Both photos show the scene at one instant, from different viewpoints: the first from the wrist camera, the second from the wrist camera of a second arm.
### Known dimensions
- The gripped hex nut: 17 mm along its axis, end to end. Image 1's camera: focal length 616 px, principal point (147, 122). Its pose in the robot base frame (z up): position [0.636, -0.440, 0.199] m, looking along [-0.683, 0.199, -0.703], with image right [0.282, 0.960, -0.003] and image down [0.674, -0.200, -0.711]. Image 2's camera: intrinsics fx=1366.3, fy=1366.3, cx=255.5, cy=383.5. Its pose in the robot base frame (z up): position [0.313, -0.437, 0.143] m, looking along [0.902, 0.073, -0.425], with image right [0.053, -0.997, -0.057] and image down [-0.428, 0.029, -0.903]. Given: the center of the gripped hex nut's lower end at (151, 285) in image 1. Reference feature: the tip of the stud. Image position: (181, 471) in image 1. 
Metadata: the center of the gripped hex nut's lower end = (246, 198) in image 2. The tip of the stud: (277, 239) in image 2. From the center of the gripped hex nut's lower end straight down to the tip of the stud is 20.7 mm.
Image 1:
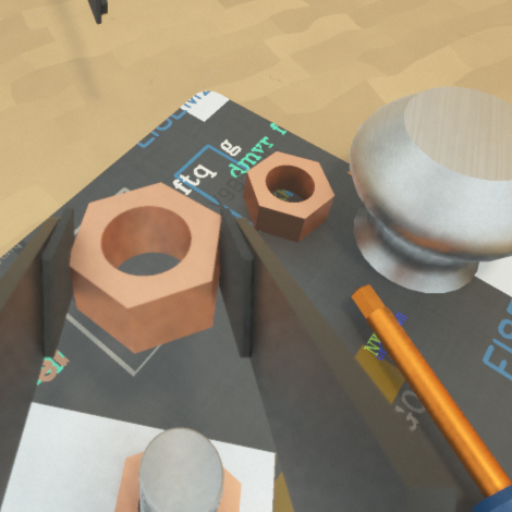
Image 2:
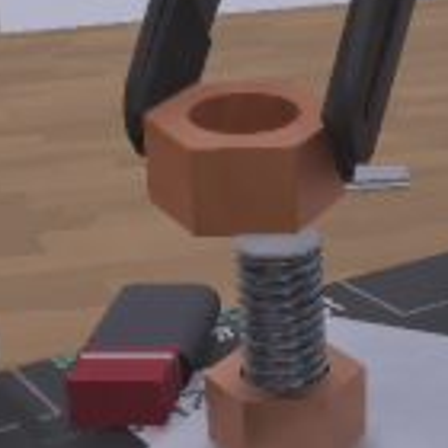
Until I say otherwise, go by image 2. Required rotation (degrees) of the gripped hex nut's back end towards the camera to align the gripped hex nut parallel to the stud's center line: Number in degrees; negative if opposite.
-7
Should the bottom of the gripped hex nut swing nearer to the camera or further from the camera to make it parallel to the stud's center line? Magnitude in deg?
Nearer, 7°
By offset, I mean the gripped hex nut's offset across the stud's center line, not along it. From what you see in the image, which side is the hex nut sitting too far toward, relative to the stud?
The left
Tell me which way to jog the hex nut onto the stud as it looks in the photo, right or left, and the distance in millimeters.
Right, 6 millimeters
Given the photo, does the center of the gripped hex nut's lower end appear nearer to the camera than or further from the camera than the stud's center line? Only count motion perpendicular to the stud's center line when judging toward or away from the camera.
Nearer
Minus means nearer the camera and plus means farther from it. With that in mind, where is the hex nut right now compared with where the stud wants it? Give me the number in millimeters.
-35 mm
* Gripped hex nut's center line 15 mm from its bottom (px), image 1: (146, 244)
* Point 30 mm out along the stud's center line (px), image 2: (270, 103)
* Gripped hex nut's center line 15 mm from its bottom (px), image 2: (244, 123)
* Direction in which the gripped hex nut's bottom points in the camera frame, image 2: [0.03, 0.84, 0.54]
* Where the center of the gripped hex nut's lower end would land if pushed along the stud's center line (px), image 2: (253, 300)
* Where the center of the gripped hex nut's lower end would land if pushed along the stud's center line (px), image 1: (151, 326)
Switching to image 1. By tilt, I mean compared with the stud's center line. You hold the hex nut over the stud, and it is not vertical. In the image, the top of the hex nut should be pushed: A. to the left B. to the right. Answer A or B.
B
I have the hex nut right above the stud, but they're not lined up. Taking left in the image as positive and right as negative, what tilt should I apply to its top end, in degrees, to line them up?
-4°
